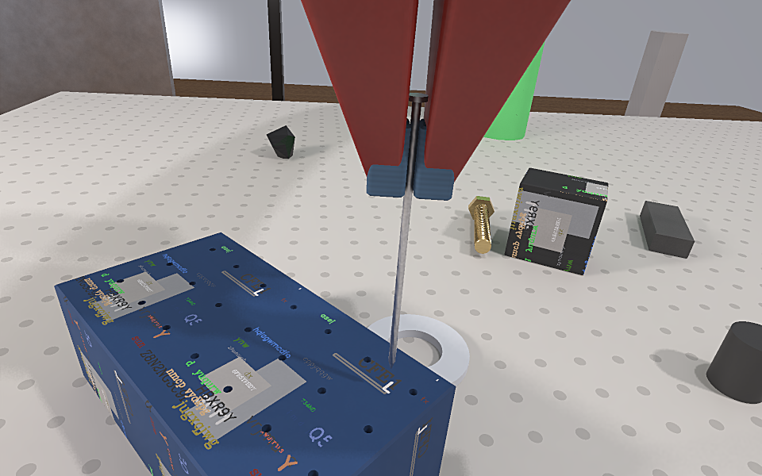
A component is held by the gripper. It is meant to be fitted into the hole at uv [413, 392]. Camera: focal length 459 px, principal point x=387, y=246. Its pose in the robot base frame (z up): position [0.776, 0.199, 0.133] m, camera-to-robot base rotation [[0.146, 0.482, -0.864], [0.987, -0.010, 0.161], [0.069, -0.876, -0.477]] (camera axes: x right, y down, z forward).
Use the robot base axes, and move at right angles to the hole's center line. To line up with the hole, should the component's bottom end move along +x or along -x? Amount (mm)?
0.8 mm +x
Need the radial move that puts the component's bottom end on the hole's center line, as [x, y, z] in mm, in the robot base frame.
[0.8, 6.5, 0.0]
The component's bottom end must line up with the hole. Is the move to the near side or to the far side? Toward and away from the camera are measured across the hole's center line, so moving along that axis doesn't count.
Far side
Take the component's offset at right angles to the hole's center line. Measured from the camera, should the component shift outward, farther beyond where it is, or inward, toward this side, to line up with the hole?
Outward
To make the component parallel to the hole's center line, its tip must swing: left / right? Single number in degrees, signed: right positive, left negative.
0.0
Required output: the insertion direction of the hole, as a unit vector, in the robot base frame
[0.00, 0.00, -1.00]
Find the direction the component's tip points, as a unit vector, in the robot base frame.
[0.00, 0.00, -1.00]
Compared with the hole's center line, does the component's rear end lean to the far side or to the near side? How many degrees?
0.0 deg
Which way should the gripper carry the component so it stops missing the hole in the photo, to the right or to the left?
It should carry it to the right.
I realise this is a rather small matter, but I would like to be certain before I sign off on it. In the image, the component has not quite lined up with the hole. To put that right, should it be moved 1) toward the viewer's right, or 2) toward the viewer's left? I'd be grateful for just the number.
1
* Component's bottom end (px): x=391, y=368
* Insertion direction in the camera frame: [-0.07, 0.88, 0.48]
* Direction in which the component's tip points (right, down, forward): [-0.07, 0.88, 0.48]
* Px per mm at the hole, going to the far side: 2.8
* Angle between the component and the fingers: 0.0 deg
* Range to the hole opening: 12.8 cm
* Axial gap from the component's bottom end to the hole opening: 8.1 mm
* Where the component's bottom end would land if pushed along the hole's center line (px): x=388, y=391
